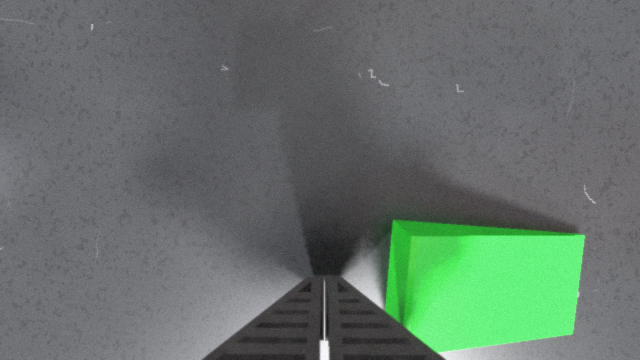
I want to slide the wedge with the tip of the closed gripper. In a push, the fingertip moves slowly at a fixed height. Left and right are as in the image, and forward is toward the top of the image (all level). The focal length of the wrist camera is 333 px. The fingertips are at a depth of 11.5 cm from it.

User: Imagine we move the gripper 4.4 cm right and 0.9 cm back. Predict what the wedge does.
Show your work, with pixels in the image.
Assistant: The push goes from [324, 288] to [452, 314].
In the image, it goes mostly right.
The center of mass is at [466, 282]. Projected to the push's height, it's at [463, 279].
The push's line passes below the center of mass.
Pushing right, below the center of mass, turns it counterclockwise.
Answer: It slides, and turns counterclockwise by about 45° (seen from above).
